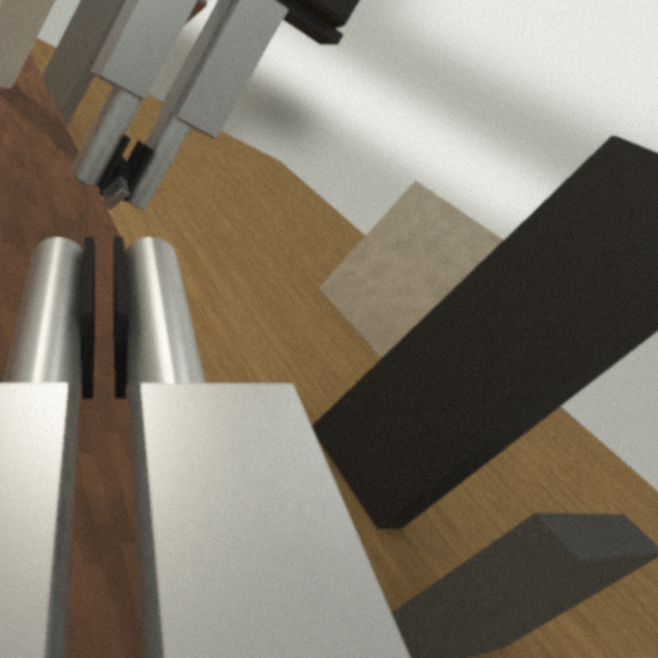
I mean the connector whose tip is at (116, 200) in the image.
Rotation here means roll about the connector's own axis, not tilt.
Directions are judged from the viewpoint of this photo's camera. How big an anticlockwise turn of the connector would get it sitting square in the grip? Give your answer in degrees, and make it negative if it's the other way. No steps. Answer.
16
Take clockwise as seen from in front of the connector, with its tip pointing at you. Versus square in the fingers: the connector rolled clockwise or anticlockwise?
Clockwise
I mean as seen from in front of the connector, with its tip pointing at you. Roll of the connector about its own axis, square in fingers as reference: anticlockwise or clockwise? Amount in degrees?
Clockwise, 16°
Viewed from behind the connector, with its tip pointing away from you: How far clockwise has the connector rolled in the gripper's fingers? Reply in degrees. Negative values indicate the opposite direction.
-16
